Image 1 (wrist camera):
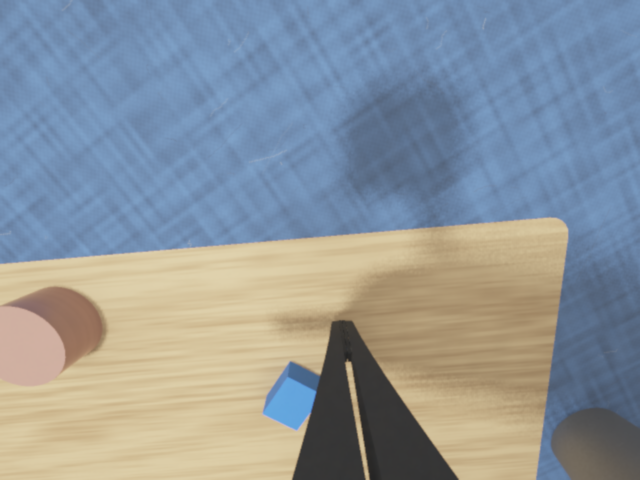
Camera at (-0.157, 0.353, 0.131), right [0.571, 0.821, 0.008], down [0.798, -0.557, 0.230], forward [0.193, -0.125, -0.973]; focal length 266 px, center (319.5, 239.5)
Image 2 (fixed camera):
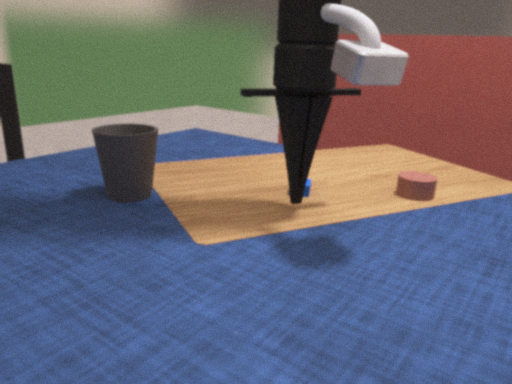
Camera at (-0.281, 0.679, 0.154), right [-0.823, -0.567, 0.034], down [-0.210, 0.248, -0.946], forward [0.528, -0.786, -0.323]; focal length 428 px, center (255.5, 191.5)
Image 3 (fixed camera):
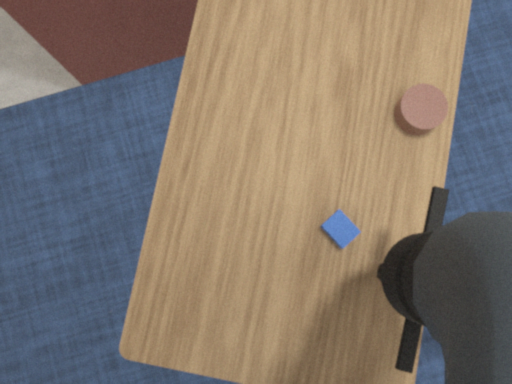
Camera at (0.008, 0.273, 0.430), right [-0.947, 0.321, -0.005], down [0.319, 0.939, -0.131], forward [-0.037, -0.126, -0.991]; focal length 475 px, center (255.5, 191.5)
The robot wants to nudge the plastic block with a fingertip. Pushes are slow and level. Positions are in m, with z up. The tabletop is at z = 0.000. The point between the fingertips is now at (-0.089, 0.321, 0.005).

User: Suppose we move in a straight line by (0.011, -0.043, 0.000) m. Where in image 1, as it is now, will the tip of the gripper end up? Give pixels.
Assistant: (287, 378)

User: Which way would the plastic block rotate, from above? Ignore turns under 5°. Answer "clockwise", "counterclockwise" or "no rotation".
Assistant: counterclockwise
